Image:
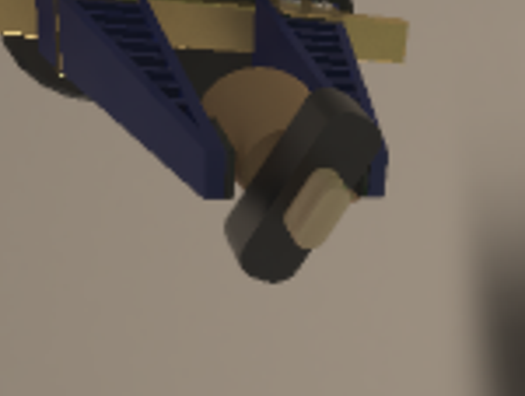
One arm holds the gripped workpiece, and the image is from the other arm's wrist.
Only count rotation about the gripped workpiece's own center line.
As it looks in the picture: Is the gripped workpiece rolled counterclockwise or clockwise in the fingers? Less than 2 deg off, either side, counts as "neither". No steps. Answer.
clockwise
